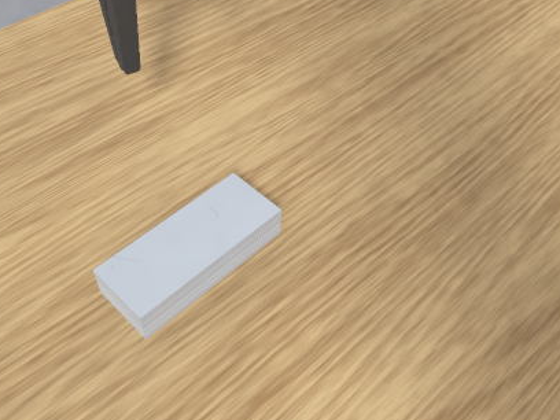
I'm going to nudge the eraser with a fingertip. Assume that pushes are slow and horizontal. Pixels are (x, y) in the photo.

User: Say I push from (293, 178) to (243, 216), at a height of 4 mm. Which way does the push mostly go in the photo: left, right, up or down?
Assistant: left

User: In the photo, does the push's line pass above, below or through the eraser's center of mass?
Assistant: Through it

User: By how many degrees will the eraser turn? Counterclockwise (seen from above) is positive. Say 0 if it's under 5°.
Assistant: 0
